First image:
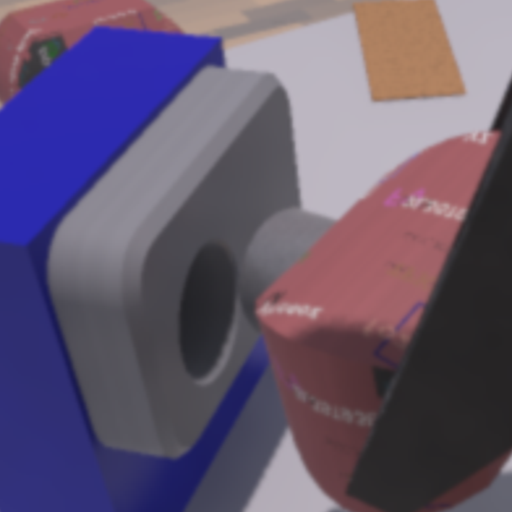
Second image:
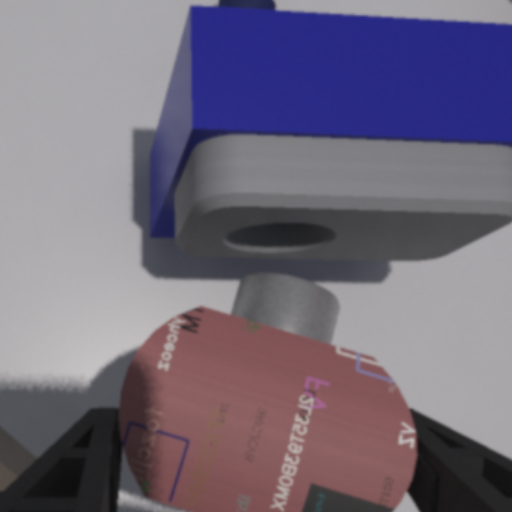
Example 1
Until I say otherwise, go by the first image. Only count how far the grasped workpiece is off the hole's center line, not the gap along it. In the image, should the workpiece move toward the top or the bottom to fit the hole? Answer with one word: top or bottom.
bottom
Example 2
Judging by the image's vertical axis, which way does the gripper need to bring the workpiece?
Down
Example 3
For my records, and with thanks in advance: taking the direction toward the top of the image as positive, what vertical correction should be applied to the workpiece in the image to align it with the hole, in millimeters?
-7.6 mm
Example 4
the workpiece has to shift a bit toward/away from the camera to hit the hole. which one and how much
away, 7.4 mm
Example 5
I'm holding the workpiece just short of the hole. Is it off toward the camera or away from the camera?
It's off toward the camera.
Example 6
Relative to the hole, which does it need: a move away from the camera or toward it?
away
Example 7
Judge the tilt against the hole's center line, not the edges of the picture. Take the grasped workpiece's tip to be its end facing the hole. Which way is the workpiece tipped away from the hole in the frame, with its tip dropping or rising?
rising
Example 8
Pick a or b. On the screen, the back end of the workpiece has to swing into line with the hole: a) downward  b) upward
b
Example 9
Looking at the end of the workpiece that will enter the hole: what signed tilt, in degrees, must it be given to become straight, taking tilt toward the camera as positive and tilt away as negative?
15°
